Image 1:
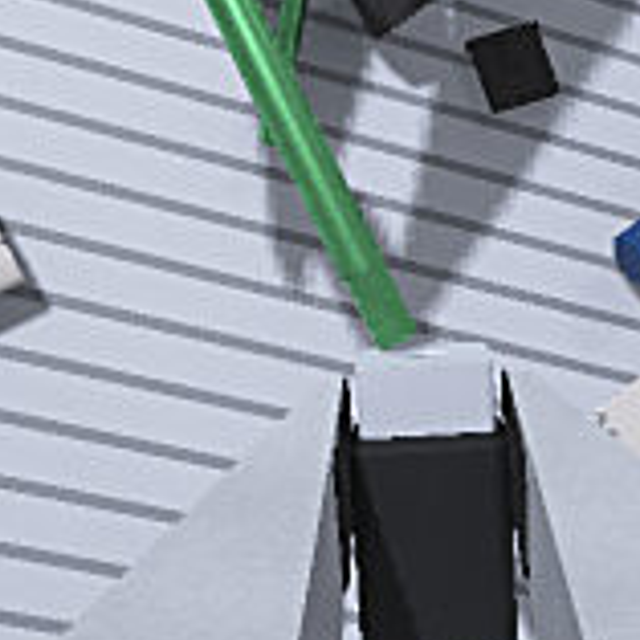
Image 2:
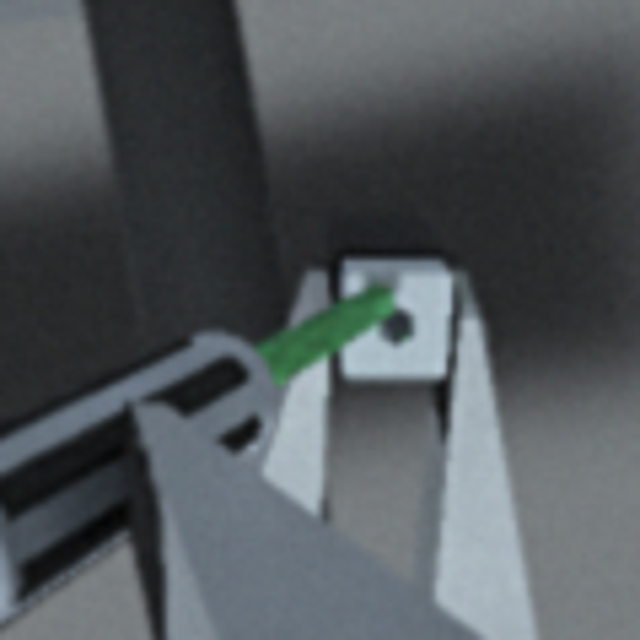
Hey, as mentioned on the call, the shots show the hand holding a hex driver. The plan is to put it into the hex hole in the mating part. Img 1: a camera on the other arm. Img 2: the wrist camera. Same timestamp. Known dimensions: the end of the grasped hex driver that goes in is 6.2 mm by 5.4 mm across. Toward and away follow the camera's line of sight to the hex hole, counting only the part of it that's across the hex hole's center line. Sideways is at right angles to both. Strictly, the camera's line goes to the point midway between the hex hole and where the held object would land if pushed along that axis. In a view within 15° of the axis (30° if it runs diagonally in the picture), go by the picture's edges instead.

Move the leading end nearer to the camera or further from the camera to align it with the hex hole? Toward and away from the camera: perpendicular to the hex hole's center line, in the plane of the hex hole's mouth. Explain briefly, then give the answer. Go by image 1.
Image 1: leading end at (398, 342), hex hole at (423, 354)
Image 2: leading end at (379, 301), hex hole at (397, 325)
Let g be the gap along the axis, d the offset away from image 1's camera, and s the offset to the right in image 1
s ≈ -3.1 mm
In image 1 it looks 1.8 mm out along the axis: 0.99 g + 0.15 d = 1.8
In image 2 it looks -4.6 mm out along the axis: 0.31 g - 0.88 d + 0.37 s = -4.6
Solving: g = 1.2 mm, d = 4.3 mm
So: nearer

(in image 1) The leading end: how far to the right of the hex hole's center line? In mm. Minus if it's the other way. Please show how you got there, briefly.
Leading end at (398, 342), hex hole at (423, 354)
Gap along the axis ≈ 1.2 mm
Pushed straight in, it lands at (399, 351)
Its miss has a component of 24.3 px to the left
Scale that way ≈ 7.77 px/mm
Offset = 24.3 / 7.77 = 3.1 mm
So: -3.1

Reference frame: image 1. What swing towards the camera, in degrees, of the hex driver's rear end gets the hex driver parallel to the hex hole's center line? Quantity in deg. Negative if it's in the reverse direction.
6

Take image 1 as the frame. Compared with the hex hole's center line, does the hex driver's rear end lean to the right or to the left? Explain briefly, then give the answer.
Leading end at (398, 342)
30 mm back along its center line: (296, 133)
If it were straight, that would be at (385, 108)
The difference has a component of 91.3 px to the left
At about 7.83 px/mm, that's 91.3 / 7.83 = 11.7 mm
Its rear end leans asin(11.7 / 30) = 23° that way, so its leading end points to the right
So: left

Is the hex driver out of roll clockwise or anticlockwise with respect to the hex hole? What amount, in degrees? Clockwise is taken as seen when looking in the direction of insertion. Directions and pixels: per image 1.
Hard to tell from this view: probably between 7° clockwise and 27° anticlockwise. I'd look again from closer, or from another side.

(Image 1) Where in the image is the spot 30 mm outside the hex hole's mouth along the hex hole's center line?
(410, 115)

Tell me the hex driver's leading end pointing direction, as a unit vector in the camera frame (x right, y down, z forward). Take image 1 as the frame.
[0.44, 0.90, 0.05]

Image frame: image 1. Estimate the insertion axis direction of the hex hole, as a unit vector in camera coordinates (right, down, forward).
[0.05, 0.99, 0.13]

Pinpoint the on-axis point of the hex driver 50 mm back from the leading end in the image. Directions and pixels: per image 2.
(269, 365)

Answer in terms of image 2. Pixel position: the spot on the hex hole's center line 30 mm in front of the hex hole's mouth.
(421, 387)

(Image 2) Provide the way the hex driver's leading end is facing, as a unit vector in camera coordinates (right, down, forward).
[0.48, -0.19, 0.86]

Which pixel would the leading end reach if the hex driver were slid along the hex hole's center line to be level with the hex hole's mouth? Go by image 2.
(378, 299)
